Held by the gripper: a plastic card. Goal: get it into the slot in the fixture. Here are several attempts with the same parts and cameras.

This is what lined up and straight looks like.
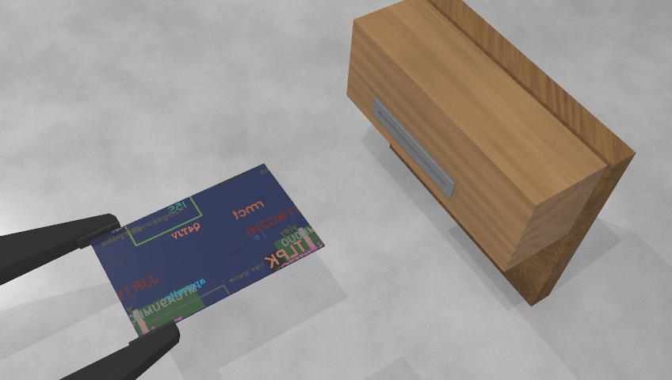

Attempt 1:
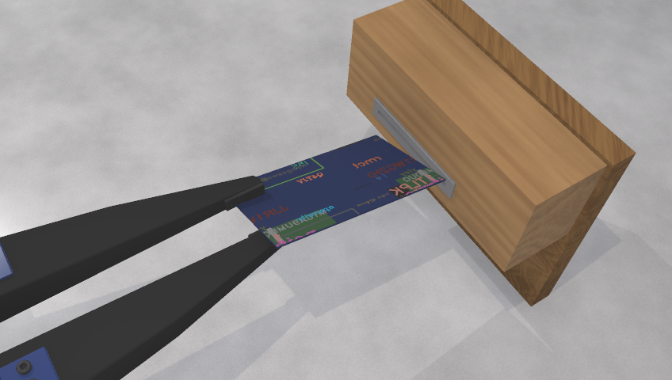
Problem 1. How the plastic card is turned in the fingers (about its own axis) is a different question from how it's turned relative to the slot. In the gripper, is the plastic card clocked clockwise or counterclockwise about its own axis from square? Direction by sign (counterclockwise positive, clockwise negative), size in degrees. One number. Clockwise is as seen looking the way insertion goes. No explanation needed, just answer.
19
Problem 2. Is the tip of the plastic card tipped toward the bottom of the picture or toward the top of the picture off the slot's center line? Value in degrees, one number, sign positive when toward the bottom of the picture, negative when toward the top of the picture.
5

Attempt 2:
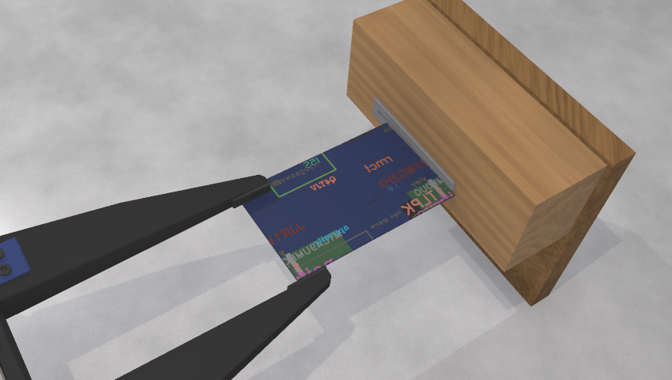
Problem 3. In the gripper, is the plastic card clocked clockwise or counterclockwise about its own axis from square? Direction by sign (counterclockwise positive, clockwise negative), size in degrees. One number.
8
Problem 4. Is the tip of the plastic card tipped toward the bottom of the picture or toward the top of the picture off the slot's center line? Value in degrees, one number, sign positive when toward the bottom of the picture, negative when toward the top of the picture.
-1

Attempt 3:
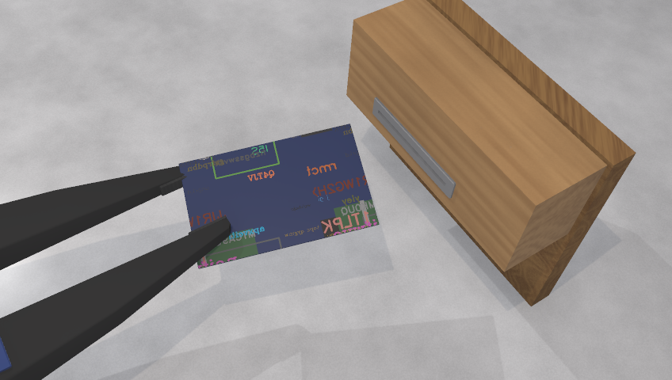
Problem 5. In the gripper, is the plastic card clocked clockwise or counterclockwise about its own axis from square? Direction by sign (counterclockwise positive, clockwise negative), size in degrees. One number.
-12
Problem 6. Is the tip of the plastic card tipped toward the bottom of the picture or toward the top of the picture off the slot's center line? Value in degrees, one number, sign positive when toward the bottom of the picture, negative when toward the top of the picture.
12

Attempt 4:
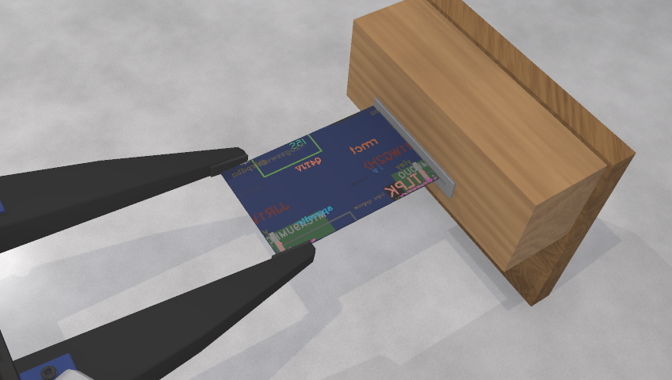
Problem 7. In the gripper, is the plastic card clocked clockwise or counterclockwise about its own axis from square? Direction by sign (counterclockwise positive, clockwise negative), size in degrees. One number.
0
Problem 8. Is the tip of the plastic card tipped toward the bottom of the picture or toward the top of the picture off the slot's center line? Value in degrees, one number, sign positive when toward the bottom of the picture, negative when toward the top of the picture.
0

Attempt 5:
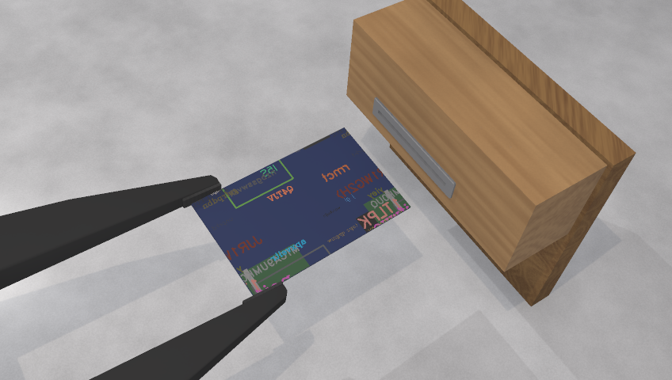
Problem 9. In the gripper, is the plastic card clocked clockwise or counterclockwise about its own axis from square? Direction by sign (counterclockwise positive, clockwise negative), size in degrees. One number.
0
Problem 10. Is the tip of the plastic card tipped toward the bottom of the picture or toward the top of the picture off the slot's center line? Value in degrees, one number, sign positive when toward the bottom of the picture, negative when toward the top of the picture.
-2

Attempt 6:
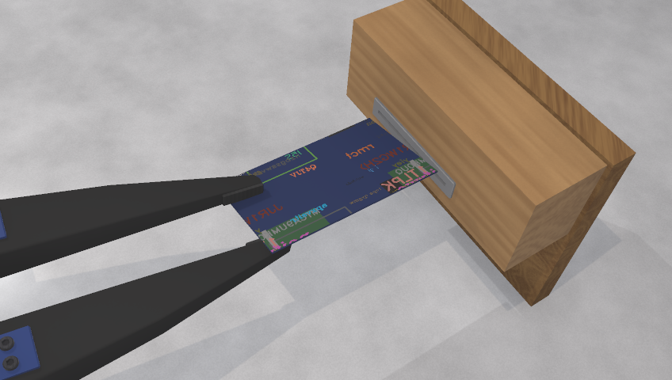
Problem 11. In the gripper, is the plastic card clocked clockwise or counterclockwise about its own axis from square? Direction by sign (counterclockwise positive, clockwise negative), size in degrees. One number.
14
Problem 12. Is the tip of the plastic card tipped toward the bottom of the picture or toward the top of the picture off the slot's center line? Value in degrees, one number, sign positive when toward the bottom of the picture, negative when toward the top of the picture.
1

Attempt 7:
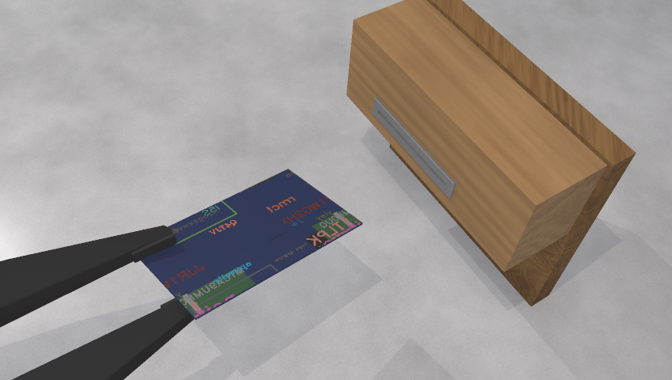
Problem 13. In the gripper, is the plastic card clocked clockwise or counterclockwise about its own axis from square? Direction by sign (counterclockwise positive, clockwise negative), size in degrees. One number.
15
